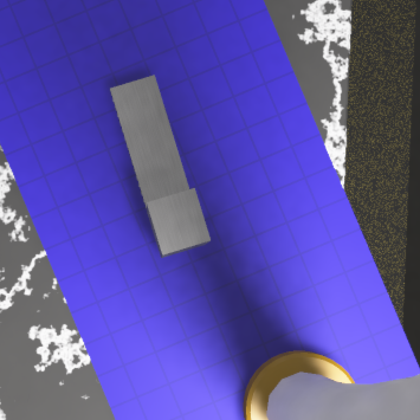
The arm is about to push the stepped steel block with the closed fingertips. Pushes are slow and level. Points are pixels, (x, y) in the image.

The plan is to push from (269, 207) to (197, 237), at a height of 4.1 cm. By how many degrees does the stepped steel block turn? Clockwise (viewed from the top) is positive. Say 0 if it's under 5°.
13
